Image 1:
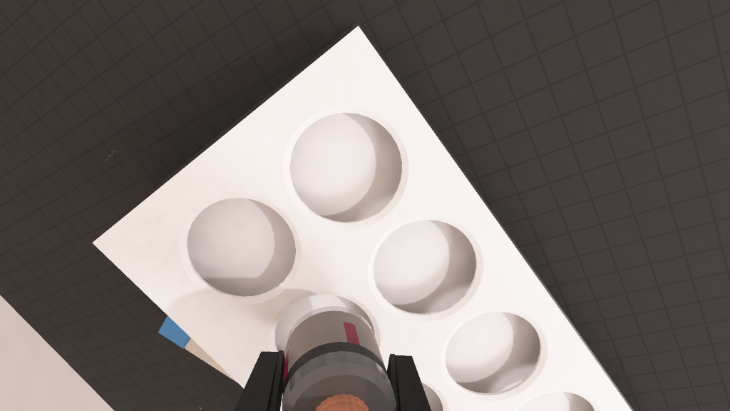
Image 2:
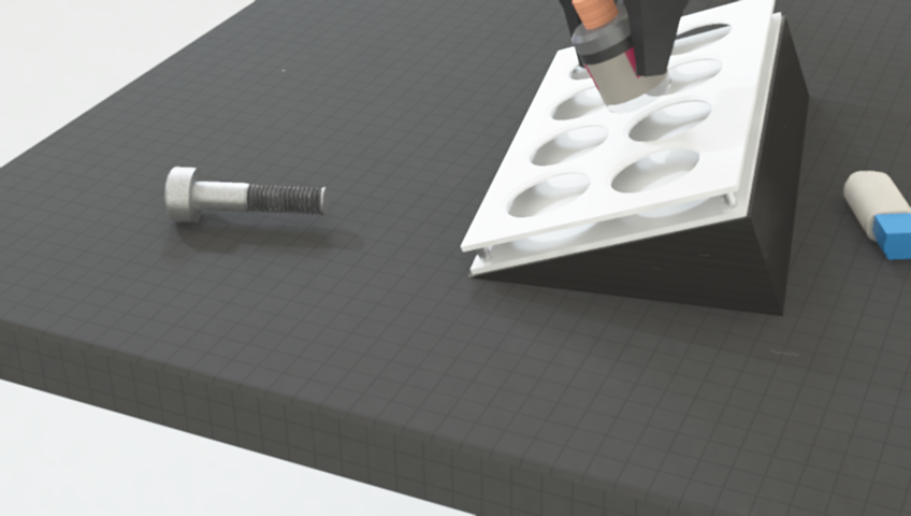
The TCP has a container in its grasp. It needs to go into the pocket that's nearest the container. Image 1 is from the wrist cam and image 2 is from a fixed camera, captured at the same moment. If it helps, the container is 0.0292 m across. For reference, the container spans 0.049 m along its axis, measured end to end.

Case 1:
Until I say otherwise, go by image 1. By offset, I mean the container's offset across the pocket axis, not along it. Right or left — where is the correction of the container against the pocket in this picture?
Left

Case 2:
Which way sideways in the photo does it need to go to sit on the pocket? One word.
left

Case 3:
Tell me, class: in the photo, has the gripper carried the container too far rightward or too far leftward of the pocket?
It has carried it too far rightward.

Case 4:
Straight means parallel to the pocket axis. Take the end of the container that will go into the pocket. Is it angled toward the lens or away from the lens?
Away from the lens

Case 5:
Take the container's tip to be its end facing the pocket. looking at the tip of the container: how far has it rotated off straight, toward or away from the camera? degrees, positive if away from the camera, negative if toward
+5°

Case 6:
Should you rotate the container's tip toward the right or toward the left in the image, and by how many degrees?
Toward the right, 5°

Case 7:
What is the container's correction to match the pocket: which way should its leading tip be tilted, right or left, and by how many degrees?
Right, 5 degrees

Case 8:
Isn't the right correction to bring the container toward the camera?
No

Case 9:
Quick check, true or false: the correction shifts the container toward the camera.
False

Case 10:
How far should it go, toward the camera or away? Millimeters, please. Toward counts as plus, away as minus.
-7.8 mm
